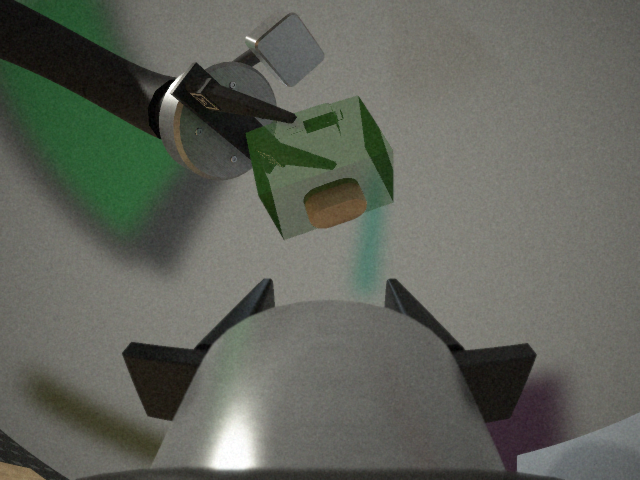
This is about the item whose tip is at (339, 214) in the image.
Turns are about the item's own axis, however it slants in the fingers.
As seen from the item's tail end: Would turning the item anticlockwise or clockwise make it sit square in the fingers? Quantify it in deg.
Clockwise, 18°
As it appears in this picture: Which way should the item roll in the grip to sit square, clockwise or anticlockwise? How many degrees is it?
Anticlockwise, 18°
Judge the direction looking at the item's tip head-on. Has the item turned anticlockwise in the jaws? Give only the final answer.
No
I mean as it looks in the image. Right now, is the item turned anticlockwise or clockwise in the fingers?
Clockwise
